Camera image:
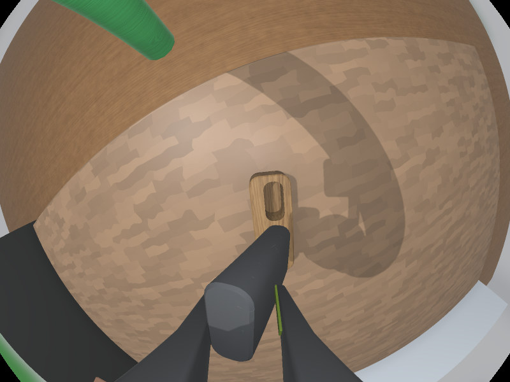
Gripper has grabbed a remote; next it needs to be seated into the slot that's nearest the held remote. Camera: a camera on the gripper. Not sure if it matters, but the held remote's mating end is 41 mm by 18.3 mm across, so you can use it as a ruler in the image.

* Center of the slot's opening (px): [274, 201]
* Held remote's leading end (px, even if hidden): [277, 251]
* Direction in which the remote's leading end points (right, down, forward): [0.30, -0.05, 0.95]

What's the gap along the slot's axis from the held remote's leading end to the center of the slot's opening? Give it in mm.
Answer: Hard to tell at this size: about 57 to 78 mm. A closer look would help.
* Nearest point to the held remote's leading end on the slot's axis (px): [283, 229]
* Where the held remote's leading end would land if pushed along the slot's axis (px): [270, 217]
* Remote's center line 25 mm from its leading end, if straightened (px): [281, 271]

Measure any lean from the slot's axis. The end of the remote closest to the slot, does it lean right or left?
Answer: It leans right.

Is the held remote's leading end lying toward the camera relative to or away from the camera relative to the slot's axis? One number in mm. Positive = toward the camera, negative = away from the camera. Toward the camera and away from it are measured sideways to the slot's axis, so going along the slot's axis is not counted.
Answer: -16.4

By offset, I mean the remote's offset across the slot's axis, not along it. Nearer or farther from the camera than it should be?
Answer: farther

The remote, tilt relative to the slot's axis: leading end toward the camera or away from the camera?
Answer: Away

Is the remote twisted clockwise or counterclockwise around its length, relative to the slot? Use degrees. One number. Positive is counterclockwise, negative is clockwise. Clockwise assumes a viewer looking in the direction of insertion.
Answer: -6
